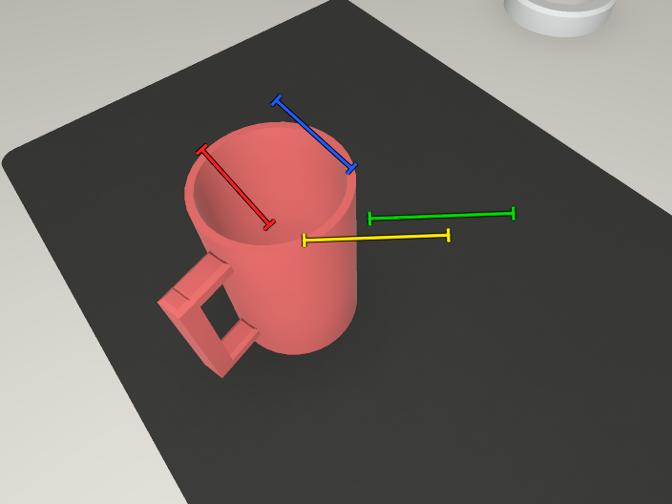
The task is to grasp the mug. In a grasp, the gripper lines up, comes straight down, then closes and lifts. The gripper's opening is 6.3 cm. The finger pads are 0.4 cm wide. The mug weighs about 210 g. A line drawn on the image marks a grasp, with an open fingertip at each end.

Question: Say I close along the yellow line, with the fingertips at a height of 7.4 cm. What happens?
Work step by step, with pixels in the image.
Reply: Open fingertips: (304, 240) and (448, 235)
Way in: clear.
The fingers overlap it by 2.7 cm from their tips.
Width at the pads: 0.6 cm
Once gripped, the pads press on it head-on.
Weight: about 210 g
Center of mass: (279, 265), 3.5 cm horizontally from the middle of where it's gripped
The pads can hold that.
Answer: It's held firmly, and lifts cleanly.
